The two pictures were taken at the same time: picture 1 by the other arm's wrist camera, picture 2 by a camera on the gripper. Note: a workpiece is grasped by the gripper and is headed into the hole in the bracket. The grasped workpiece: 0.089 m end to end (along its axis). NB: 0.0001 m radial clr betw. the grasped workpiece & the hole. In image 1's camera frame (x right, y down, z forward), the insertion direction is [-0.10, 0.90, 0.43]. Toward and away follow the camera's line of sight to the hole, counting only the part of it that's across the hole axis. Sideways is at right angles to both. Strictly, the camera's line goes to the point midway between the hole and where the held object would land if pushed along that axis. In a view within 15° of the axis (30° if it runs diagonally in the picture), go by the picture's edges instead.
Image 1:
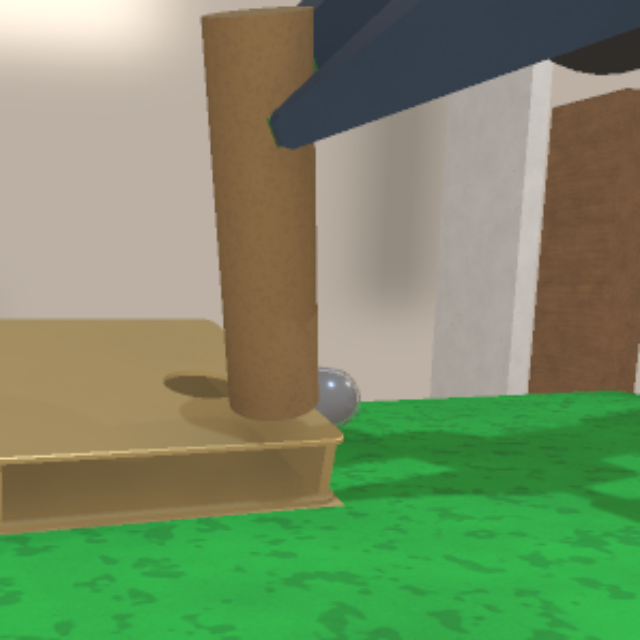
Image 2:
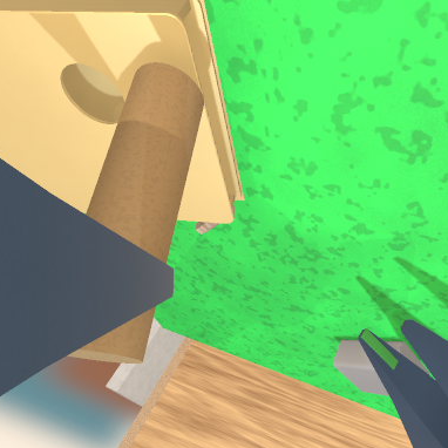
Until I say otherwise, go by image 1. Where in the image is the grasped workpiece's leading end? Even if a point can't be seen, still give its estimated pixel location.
(273, 400)

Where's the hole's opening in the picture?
(202, 383)

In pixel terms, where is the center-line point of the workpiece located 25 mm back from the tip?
(269, 308)

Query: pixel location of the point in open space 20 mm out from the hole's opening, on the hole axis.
(208, 317)

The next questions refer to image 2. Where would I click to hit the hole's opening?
(94, 96)

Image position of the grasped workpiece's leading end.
(169, 94)

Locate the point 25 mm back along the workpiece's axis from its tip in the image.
(153, 152)

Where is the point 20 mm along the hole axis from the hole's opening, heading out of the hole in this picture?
(69, 127)

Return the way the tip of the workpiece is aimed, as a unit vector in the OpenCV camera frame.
[0.09, -0.93, 0.36]

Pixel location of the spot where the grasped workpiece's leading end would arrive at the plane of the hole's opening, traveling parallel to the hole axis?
(177, 81)

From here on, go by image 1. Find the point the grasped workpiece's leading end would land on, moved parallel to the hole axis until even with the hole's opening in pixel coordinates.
(269, 430)

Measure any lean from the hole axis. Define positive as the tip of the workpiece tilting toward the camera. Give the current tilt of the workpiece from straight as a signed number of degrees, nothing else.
-6.3

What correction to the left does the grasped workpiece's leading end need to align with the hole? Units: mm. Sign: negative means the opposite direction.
20.2

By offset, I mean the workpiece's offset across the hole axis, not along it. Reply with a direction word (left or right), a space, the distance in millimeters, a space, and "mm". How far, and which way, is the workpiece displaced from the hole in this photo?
right 20.2 mm

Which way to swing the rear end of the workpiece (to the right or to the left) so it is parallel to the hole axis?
right

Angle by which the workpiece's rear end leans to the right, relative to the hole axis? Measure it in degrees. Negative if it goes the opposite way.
-9.6

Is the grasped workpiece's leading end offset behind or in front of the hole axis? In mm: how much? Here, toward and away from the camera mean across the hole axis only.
29.9 mm in front

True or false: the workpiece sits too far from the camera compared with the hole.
False
